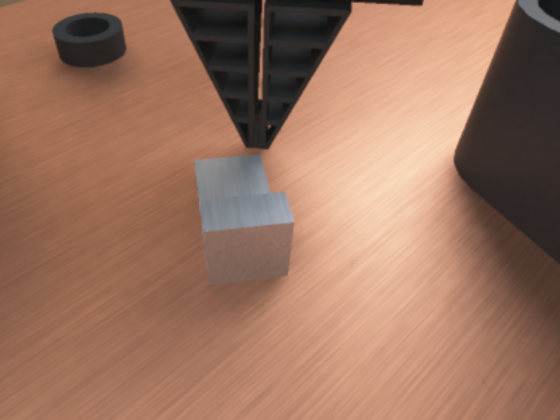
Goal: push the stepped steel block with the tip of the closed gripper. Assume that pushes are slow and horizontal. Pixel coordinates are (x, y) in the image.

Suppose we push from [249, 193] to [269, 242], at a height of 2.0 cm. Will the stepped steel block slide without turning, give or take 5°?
No.
